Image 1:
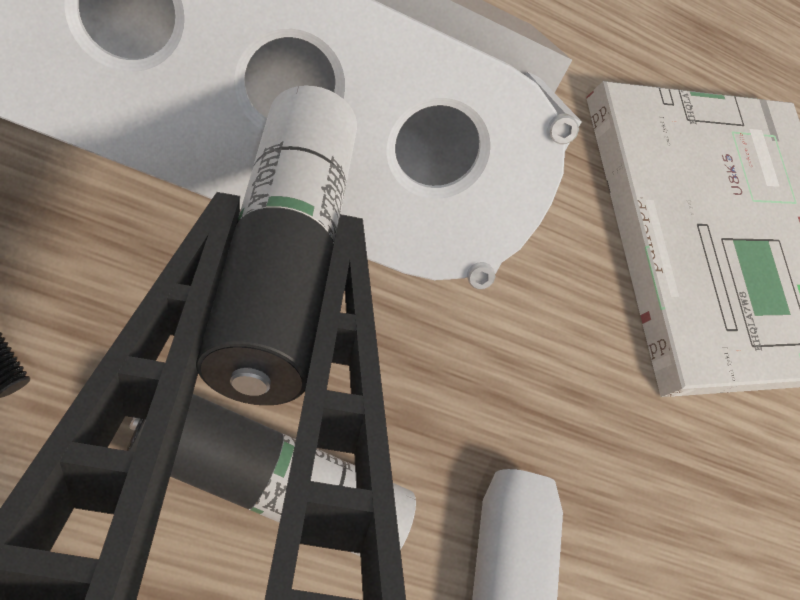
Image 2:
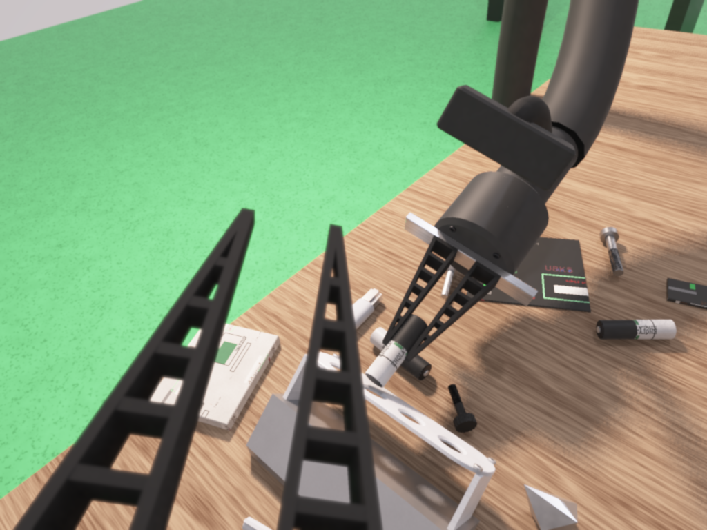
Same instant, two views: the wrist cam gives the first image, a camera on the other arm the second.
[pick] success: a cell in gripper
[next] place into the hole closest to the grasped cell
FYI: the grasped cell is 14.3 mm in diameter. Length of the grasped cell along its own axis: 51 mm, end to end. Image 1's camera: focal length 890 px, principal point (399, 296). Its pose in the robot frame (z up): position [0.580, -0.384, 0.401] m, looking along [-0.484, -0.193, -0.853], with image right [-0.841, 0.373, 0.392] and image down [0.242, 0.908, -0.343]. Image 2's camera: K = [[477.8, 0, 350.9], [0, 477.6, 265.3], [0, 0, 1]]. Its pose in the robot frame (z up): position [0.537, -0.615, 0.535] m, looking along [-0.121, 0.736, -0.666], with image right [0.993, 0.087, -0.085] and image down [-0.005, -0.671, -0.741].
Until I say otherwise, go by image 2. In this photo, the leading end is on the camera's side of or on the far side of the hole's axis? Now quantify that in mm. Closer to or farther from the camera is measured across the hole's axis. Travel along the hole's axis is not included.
Far side, 4.4 mm
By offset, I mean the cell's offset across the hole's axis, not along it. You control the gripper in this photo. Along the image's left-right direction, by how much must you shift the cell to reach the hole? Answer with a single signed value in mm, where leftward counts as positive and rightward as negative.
-3.8 mm
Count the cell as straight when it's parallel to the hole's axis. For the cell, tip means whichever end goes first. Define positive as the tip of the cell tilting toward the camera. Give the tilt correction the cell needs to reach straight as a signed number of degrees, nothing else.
-24.0
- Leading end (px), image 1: (313, 120)
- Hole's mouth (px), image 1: (290, 85)
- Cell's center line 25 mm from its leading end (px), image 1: (286, 233)
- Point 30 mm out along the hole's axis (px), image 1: (287, 142)
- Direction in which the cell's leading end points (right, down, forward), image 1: [0.10, -0.77, 0.62]
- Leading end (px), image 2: (373, 380)
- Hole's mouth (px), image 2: (375, 391)
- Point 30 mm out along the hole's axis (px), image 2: (397, 348)
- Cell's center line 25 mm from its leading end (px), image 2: (397, 349)
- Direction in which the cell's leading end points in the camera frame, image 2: [-0.62, 0.70, -0.36]
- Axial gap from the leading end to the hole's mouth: 4.7 mm
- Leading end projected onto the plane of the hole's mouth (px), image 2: (370, 387)
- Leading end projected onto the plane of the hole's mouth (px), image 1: (313, 111)
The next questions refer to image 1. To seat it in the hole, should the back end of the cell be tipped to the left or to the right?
right
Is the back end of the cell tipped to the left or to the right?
left
